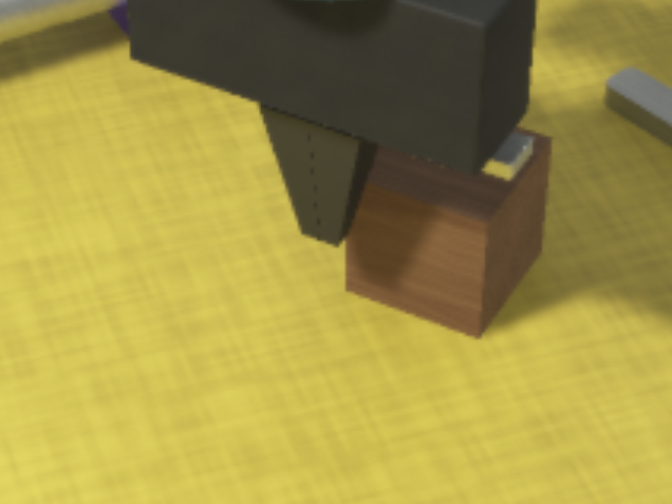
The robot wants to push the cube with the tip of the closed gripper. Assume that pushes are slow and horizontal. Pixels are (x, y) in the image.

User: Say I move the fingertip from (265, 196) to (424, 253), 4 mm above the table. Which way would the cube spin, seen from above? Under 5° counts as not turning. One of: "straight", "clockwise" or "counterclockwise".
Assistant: straight
